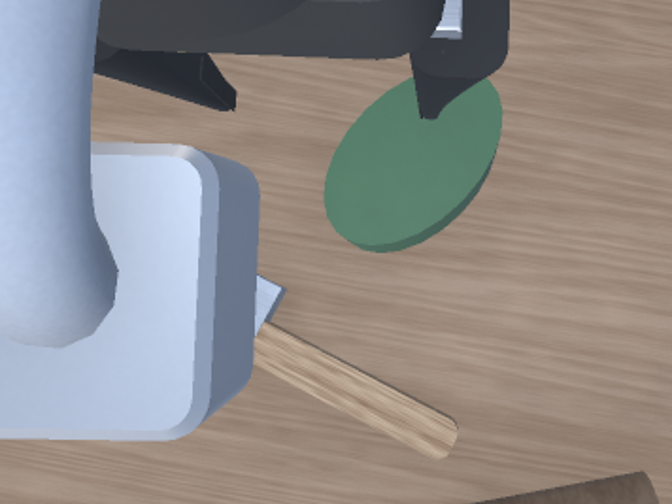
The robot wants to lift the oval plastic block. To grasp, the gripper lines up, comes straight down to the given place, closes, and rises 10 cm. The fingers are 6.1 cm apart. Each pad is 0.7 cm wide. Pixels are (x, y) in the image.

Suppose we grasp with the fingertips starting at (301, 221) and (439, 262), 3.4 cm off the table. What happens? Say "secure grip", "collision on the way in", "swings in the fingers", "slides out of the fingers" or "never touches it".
slides out of the fingers
